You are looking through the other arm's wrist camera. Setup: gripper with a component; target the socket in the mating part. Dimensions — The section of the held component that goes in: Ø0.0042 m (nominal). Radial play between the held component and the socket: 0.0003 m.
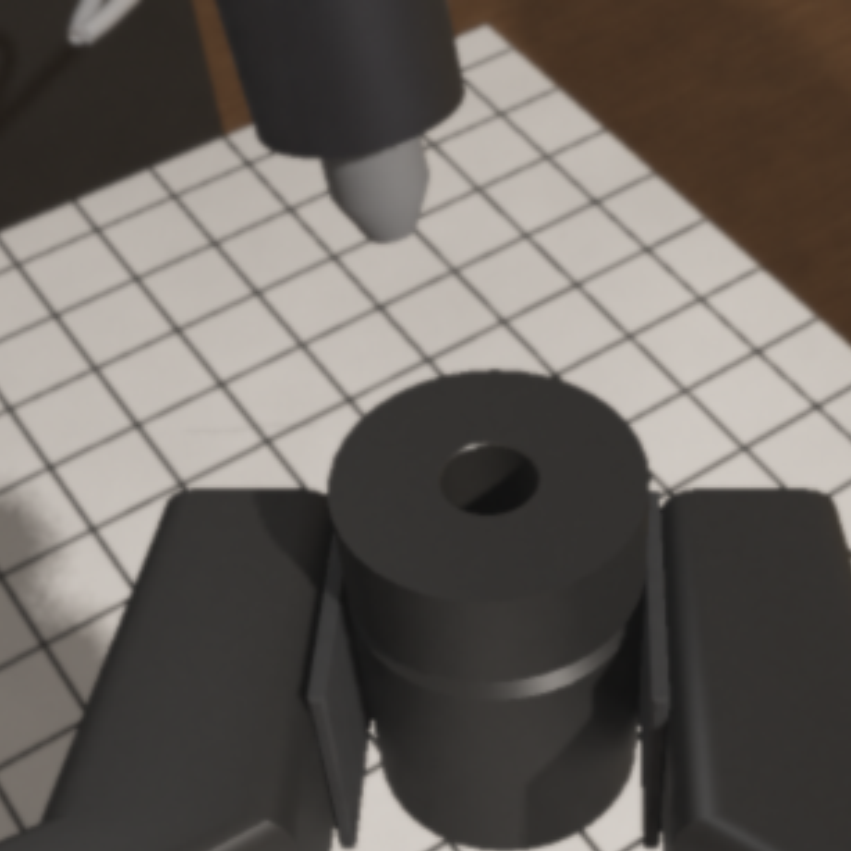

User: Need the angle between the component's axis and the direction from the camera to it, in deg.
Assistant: 65
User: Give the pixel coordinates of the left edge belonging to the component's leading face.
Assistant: [366, 235]
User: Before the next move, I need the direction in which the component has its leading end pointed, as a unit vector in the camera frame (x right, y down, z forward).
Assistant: [0.15, 0.71, 0.69]
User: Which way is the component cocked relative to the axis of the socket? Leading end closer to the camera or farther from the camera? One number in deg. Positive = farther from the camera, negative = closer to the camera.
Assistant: -10
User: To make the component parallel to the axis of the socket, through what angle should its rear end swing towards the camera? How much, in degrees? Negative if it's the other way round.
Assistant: +10
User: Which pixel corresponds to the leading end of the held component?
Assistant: [391, 230]
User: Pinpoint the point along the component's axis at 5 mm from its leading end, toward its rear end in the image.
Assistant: [361, 112]
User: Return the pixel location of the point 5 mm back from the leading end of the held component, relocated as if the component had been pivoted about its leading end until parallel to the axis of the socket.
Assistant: [377, 121]
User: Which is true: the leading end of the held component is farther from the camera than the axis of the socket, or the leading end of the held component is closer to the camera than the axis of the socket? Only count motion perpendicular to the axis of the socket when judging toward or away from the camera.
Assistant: farther
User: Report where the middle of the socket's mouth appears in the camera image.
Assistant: [489, 478]
